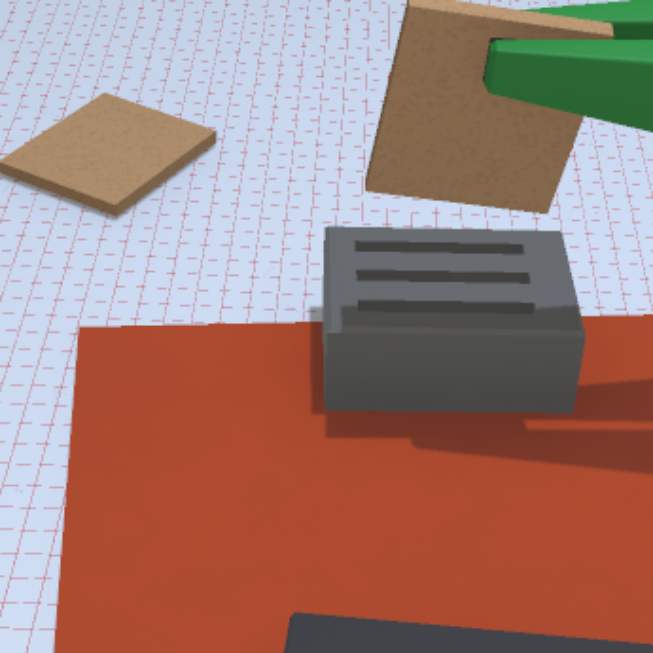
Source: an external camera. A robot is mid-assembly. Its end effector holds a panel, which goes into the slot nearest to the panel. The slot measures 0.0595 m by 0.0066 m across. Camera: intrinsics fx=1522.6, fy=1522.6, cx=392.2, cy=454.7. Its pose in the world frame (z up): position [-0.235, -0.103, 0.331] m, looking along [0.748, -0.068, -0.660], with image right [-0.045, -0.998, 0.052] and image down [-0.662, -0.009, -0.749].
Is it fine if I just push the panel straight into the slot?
No. Tilt the panel's upper end 9 degrees left and 11 degrees away from the camera, pivoting on its lower end. Then push it straight in.

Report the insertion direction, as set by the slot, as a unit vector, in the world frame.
[0.00, 0.00, -1.00]

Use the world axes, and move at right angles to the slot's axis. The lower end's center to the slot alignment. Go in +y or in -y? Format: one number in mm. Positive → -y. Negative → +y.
0.2

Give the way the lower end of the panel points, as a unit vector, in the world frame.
[0.20, 0.13, -0.97]

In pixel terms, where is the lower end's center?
(456, 197)

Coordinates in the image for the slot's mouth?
(447, 306)

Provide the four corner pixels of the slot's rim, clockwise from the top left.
(357, 299), (534, 302), (536, 314), (358, 311)

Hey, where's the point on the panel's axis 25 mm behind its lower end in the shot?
(475, 137)

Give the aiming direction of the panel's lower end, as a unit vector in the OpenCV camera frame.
[-0.19, 0.59, 0.78]

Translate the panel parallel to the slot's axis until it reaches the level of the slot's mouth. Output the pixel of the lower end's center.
(446, 307)

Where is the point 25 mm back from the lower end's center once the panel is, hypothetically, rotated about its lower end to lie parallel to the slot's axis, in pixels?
(463, 126)
